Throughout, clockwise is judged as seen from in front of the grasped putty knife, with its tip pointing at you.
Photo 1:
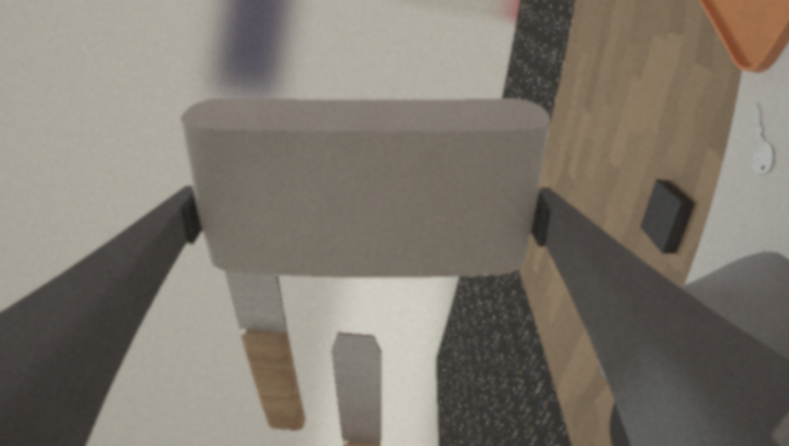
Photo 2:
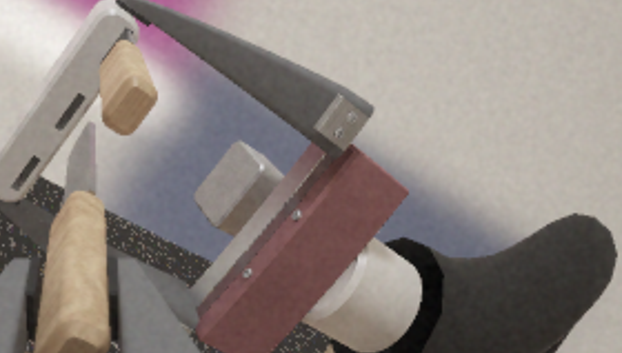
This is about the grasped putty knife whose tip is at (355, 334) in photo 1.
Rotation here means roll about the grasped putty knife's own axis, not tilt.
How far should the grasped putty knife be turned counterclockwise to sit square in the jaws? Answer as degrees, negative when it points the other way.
-30.3
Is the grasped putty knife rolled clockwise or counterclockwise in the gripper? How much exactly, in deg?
30.3 deg counterclockwise
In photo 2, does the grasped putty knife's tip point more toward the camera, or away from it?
Away
